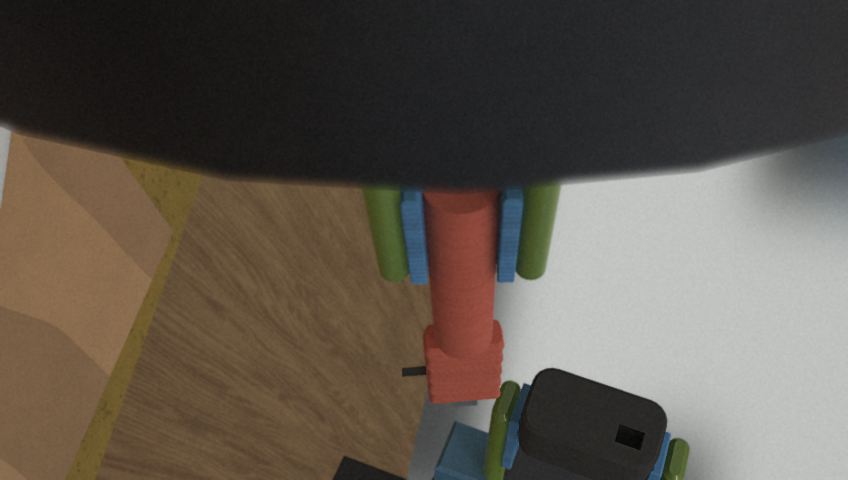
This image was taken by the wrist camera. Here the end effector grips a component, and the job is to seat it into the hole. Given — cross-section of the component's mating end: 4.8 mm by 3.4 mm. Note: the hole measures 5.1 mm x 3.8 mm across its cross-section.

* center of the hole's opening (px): [629, 437]
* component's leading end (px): [464, 398]
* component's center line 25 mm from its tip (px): [463, 344]
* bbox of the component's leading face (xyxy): [451, 388, 477, 407]
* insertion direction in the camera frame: [0.05, 0.51, 0.86]
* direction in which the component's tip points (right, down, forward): [0.05, 0.51, 0.86]
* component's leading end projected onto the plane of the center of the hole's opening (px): [464, 415]
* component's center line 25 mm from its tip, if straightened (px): [463, 344]
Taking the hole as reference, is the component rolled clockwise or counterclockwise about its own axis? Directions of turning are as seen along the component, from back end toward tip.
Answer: counterclockwise
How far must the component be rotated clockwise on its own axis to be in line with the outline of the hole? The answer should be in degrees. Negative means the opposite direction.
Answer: 25
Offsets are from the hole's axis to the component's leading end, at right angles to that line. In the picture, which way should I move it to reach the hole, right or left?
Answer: right
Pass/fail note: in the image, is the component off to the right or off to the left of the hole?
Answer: Off to the left
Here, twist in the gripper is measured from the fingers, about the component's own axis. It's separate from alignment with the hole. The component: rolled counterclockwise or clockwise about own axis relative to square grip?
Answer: counterclockwise
